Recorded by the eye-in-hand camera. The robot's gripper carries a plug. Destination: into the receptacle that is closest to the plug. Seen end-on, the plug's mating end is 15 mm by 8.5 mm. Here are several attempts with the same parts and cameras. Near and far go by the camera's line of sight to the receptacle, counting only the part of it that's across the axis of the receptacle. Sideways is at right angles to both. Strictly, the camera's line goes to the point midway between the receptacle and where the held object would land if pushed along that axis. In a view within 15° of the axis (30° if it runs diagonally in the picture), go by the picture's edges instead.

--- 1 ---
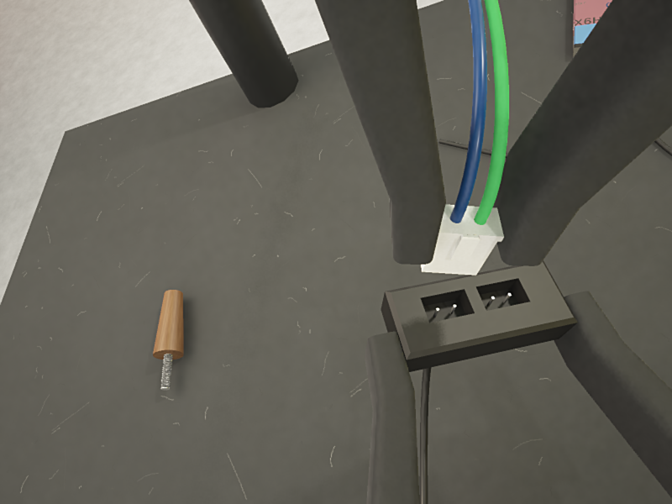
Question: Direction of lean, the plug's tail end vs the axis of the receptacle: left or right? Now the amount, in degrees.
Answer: 2 deg right
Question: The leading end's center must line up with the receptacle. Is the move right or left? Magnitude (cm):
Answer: 0.6 cm right
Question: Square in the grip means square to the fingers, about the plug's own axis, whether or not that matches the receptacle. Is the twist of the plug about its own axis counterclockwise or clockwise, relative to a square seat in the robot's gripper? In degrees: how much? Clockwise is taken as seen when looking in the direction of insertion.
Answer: 0 deg
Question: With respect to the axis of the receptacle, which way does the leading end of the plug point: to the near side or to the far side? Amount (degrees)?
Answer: 3 deg to the near side

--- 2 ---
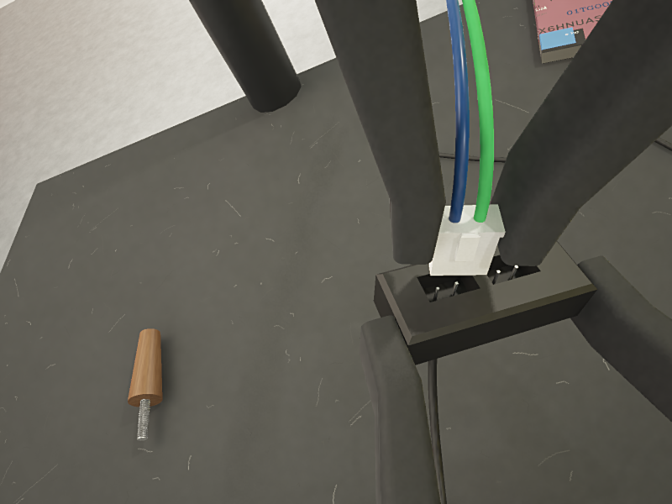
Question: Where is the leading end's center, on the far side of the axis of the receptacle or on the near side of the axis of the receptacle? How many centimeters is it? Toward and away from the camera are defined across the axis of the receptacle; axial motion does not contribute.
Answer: 0.2 cm to the far side
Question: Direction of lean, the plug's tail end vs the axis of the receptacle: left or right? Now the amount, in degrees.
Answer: 2 deg left
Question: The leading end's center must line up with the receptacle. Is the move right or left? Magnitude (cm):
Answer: 0.0 cm
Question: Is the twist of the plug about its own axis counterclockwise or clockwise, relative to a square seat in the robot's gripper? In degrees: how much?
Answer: 0 deg
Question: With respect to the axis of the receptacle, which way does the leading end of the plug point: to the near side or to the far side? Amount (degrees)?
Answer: 3 deg to the far side

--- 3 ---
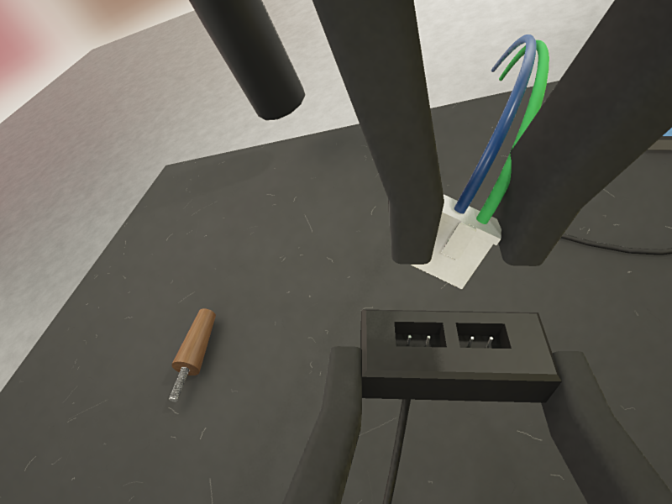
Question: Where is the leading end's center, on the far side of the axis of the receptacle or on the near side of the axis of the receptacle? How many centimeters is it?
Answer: 0.3 cm to the far side
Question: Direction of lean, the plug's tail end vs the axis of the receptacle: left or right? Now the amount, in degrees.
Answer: 15 deg right
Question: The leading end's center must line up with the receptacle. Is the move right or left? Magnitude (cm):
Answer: 0.1 cm left
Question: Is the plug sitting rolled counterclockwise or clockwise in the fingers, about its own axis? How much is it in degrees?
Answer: 18 deg clockwise
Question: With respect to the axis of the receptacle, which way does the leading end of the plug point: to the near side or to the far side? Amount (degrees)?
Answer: 12 deg to the near side

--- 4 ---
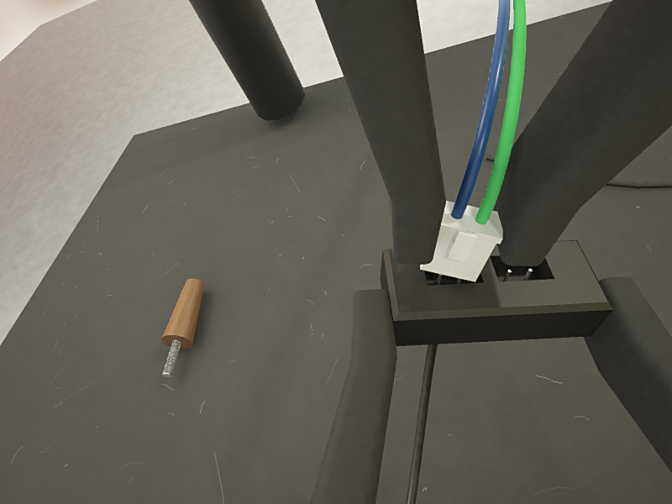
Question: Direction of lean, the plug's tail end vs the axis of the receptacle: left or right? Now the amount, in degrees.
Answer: 5 deg right
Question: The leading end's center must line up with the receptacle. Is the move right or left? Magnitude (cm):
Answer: 0.2 cm right
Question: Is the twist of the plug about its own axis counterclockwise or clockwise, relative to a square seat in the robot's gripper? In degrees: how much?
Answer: 11 deg clockwise
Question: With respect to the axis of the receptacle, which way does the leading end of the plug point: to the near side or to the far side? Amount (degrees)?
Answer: 2 deg to the near side

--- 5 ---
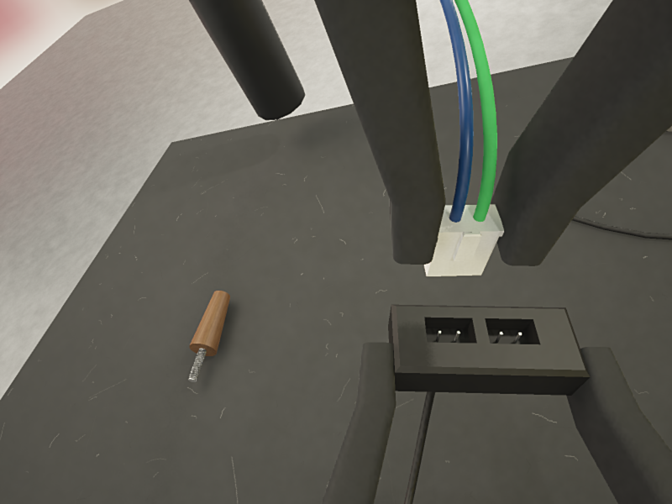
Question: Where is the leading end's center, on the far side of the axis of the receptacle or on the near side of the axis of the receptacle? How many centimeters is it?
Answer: 0.2 cm to the far side
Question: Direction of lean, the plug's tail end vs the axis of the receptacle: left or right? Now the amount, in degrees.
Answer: 2 deg right
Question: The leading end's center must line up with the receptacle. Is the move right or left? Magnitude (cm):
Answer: 0.6 cm right
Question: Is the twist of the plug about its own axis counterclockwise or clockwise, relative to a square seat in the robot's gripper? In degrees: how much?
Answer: 5 deg counterclockwise

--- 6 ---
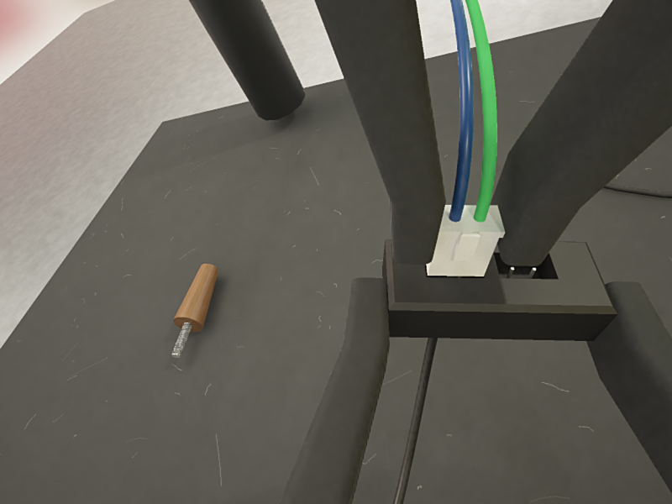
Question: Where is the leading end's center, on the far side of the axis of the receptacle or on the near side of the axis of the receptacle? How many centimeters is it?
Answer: 0.0 cm
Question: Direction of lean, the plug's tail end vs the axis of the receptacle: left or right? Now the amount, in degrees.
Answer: 0 deg
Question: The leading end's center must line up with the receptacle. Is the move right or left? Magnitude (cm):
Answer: 0.0 cm
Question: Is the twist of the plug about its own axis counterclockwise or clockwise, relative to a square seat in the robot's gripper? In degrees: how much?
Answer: 0 deg
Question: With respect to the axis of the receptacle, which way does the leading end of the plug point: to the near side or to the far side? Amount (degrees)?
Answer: 0 deg

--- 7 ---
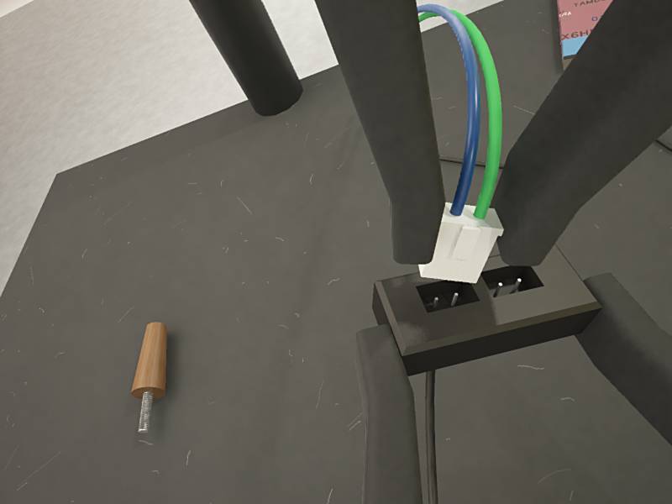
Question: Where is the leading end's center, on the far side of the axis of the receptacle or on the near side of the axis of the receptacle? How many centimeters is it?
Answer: 0.2 cm to the far side
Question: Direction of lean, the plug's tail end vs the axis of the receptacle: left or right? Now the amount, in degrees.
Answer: 4 deg right
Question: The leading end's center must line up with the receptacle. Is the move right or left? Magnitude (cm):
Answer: 0.2 cm right
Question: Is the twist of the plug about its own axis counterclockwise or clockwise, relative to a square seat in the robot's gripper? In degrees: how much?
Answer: 1 deg counterclockwise
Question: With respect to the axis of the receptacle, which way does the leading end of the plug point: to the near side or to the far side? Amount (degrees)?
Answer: 14 deg to the near side

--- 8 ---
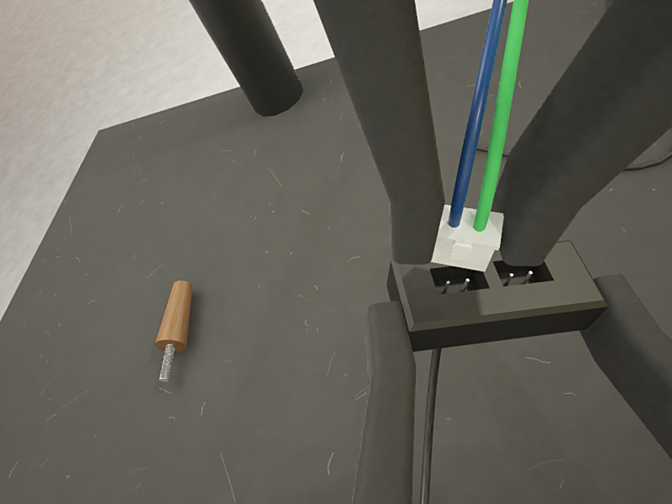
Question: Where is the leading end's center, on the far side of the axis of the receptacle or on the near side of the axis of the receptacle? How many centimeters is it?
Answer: 0.1 cm to the far side
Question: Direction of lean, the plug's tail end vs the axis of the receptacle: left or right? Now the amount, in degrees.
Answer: 2 deg left
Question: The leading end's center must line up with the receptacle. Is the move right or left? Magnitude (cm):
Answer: 0.3 cm right
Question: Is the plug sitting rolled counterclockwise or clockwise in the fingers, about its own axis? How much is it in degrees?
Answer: 13 deg clockwise
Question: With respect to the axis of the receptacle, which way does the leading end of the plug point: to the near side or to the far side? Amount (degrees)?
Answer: 16 deg to the far side
